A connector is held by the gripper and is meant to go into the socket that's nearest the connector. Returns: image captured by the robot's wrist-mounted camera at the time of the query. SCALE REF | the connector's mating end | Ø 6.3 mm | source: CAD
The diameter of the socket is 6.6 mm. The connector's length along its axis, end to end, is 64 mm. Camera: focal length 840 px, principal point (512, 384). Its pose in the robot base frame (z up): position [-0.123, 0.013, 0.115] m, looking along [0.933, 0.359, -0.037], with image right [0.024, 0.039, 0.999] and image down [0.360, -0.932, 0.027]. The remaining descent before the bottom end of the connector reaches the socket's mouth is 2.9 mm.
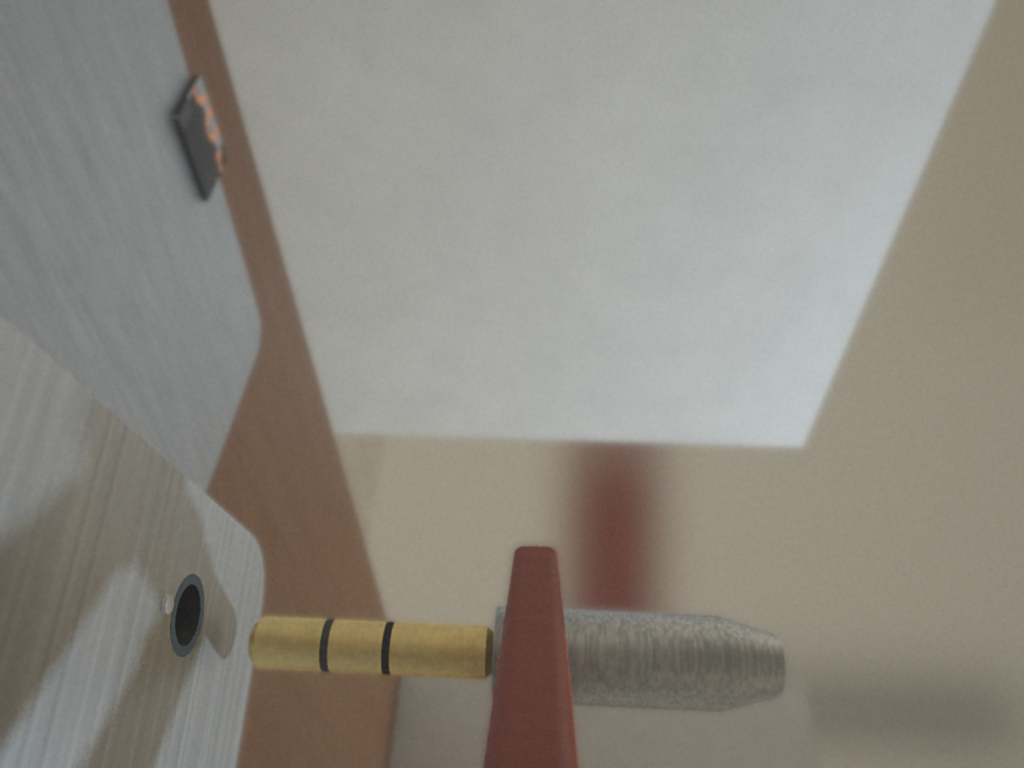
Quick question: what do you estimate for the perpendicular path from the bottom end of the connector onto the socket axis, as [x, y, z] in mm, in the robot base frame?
[-15.0, 1.6, 0.0]

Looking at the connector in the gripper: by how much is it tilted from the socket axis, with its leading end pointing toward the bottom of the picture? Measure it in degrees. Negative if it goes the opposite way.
0

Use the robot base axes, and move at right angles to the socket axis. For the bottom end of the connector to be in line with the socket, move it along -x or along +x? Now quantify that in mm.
-x, 15.0 mm

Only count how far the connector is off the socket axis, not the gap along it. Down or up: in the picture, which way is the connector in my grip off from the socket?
down

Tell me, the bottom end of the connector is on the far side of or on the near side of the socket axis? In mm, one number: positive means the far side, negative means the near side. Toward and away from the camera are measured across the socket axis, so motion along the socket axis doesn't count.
14.8

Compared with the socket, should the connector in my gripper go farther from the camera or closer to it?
It should go closer to the camera.
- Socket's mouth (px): (187, 614)
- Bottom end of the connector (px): (254, 641)
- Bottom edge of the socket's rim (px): (183, 646)
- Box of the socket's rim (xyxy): [174, 584, 200, 646]
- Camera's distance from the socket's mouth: 10.1 cm
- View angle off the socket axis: 68°
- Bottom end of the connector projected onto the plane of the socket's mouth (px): (231, 640)
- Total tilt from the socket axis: 0°
